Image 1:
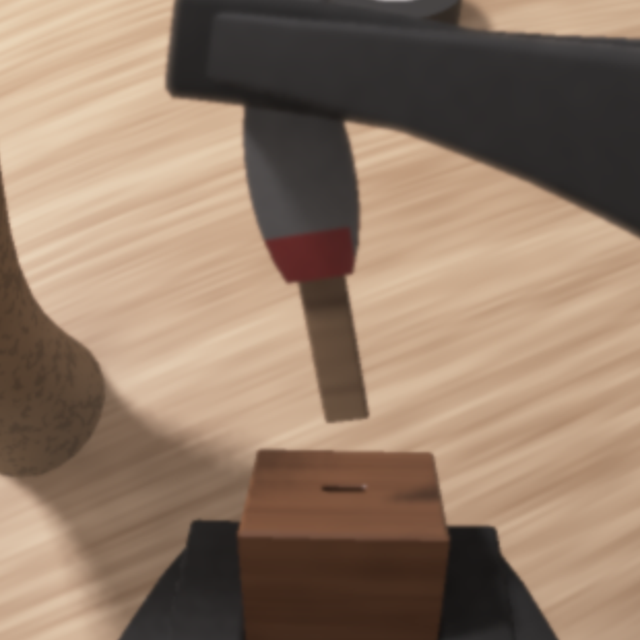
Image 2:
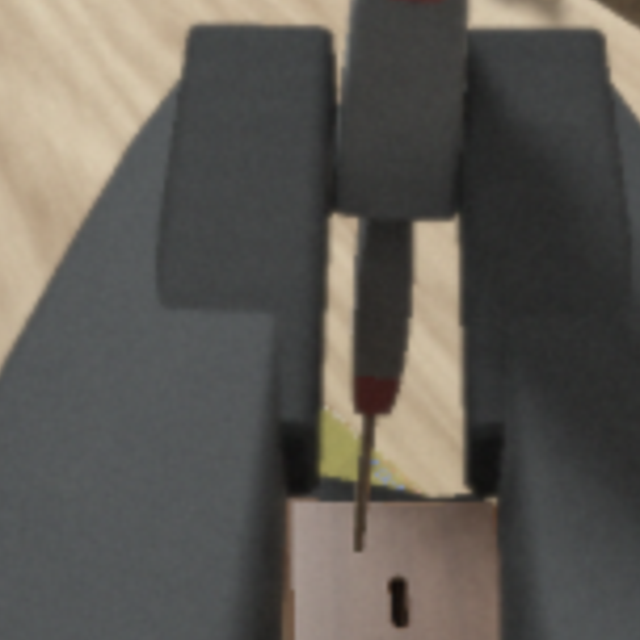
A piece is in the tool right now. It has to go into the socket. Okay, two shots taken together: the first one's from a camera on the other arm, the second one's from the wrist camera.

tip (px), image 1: (347, 419)
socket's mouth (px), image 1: (344, 488)
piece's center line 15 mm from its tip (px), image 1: (316, 250)
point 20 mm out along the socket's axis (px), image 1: (348, 285)
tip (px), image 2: (358, 533)
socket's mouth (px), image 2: (399, 602)
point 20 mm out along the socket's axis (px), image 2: (426, 434)
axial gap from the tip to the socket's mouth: 0.0091 m
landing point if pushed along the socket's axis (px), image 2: (350, 603)
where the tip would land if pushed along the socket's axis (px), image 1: (345, 508)

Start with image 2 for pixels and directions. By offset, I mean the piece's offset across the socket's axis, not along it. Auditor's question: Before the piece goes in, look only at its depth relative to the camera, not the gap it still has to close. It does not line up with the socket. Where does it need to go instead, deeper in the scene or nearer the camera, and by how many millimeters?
Deeper in the scene, 0.7 mm

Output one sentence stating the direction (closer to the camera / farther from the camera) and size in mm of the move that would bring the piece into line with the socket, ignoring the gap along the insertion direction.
Move it 0.7 mm farther from the camera.

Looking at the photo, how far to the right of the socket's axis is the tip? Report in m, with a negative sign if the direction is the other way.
-0.0034

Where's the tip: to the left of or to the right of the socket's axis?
left

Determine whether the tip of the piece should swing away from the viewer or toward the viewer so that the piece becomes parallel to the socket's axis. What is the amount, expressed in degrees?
10 degrees away

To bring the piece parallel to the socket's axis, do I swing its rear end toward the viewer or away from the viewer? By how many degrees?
10 degrees toward

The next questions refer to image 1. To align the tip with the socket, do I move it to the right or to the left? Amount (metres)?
0.0001 m left
